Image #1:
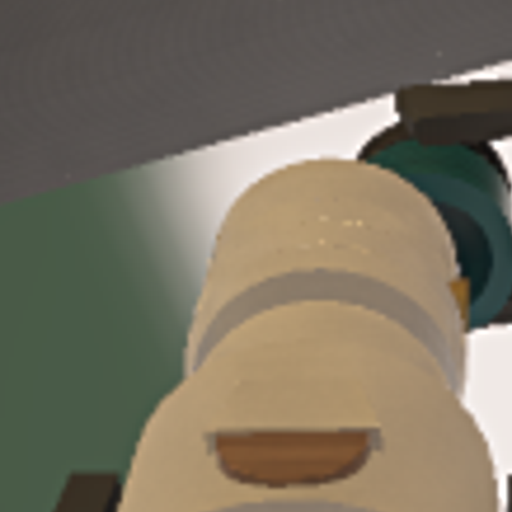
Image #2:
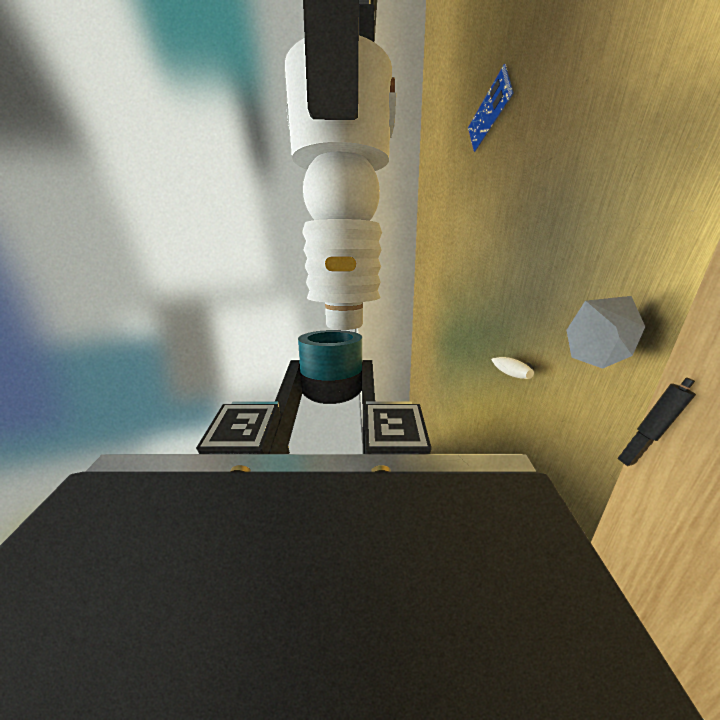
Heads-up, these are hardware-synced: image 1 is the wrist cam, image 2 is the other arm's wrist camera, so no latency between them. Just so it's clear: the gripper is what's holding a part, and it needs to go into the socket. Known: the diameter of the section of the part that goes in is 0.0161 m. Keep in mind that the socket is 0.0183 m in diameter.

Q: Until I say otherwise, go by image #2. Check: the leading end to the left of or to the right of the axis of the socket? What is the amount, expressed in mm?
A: Right, 6.1 mm
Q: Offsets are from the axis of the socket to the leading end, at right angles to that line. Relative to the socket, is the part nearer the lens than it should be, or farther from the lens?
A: Farther
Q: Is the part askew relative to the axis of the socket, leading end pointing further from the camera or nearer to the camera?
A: Further
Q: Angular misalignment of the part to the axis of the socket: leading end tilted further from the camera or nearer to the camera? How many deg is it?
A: Further, 2.2 degrees
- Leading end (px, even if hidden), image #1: (339, 234)
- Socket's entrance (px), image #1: (426, 262)
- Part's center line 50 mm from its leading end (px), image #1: (321, 439)
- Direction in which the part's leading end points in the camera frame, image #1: [-0.05, -0.57, 0.82]
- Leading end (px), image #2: (344, 325)
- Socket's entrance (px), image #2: (330, 337)
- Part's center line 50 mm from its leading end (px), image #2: (341, 193)
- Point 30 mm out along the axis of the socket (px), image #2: (327, 256)
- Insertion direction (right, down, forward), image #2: [0.00, 0.94, 0.33]
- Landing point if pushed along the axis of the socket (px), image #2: (344, 330)
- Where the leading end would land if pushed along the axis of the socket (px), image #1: (340, 227)
